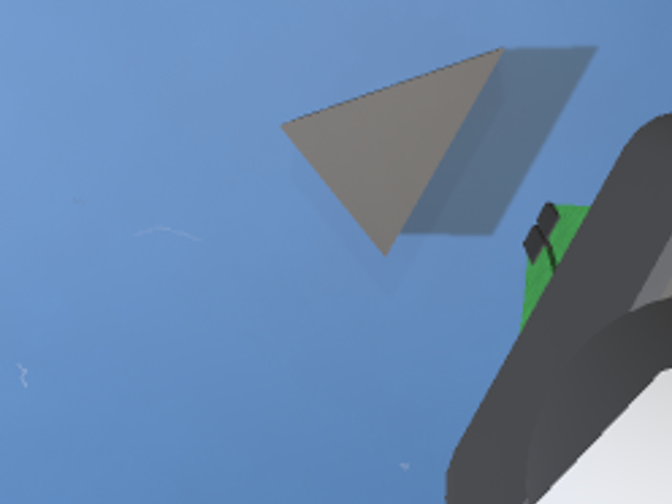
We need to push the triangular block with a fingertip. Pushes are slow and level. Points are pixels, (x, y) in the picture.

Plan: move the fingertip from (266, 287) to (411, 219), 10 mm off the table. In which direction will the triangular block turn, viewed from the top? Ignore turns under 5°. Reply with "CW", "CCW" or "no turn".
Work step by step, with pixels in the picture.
In the picture, it goes mostly right.
The center of mass is at (393, 137).
The push's line passes below the center of mass.
Pushing right, below the center of mass, turns it counterclockwise.
Answer: CCW
